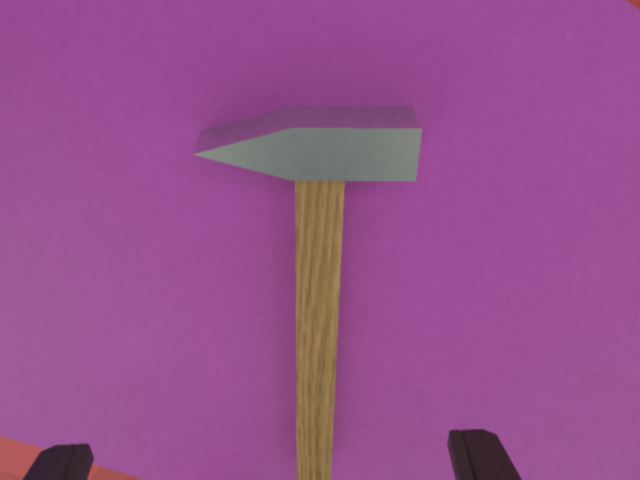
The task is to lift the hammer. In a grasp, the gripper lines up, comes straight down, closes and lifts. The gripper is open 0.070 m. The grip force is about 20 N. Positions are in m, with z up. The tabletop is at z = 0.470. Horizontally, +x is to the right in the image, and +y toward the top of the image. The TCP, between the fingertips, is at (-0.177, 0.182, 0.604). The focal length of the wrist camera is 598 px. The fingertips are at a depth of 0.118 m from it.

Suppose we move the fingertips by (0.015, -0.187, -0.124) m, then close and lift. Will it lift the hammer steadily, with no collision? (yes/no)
no

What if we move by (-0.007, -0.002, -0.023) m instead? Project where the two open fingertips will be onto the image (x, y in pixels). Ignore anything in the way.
(94, 371) and (398, 360)

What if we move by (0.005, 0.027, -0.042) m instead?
(141, 219) and (444, 209)

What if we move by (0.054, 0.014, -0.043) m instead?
(352, 259) and (636, 249)

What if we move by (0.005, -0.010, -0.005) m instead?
(133, 458) and (461, 445)

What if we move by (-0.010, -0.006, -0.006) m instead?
(60, 446) and (392, 433)
